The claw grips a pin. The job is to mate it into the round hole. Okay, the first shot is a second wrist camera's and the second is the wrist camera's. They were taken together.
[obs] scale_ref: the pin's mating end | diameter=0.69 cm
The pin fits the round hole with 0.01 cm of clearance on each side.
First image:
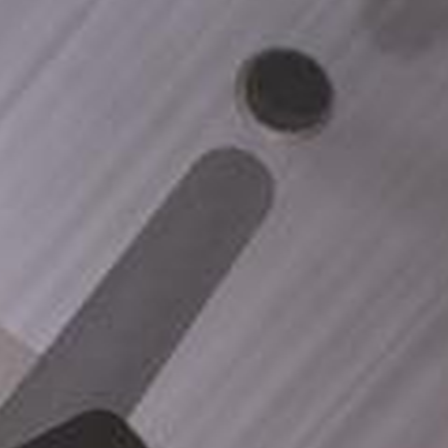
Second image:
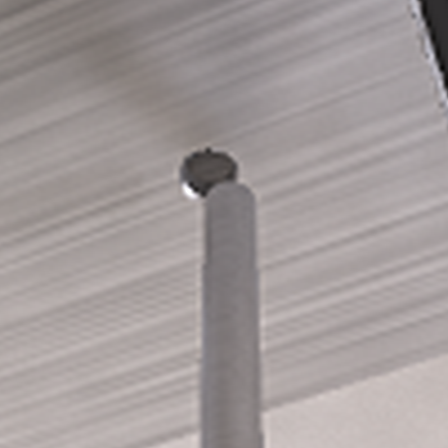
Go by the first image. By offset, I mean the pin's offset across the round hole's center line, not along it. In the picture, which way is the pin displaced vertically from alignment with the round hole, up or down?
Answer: Down
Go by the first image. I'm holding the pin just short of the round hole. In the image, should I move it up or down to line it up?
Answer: up
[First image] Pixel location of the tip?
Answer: [231, 188]
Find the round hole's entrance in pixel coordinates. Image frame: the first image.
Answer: [284, 95]
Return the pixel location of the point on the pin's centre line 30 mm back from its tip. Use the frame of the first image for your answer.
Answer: [107, 357]
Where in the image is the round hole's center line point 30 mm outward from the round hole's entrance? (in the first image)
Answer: [177, 240]
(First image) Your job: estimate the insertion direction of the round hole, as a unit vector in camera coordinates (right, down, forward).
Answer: [0.06, -0.27, 0.96]
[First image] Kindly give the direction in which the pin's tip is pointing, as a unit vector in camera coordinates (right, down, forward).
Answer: [0.06, -0.26, 0.96]
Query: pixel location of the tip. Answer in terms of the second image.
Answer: [230, 205]
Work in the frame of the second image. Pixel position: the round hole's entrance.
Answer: [209, 176]
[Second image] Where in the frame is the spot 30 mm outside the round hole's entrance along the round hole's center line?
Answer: [207, 301]
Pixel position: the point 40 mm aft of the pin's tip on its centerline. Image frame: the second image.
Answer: [230, 397]
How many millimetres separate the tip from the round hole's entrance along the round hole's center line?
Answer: 11.6 mm
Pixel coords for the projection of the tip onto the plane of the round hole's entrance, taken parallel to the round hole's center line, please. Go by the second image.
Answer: [230, 160]
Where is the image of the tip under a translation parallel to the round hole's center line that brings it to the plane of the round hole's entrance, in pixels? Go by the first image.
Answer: [269, 135]
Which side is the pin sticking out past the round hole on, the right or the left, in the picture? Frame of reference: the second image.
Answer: right
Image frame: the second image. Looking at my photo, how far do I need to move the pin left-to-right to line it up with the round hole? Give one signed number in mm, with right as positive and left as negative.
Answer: -2.9 mm
